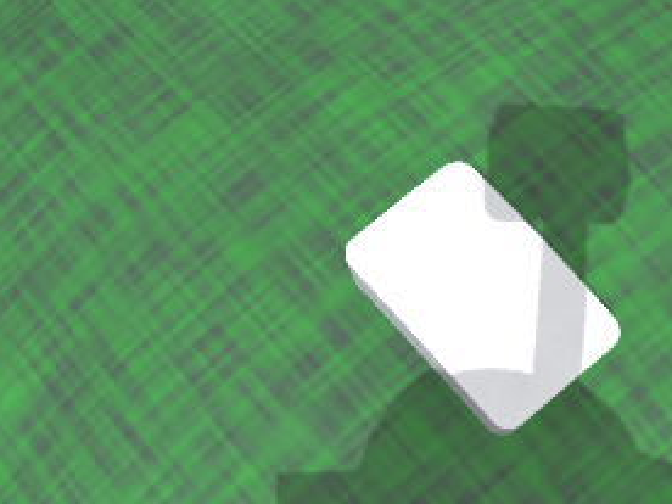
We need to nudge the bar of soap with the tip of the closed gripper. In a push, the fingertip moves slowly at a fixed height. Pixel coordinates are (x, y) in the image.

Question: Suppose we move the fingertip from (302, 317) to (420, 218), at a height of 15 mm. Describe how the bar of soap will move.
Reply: It slides, and turns clockwise by about 35° (seen from above).
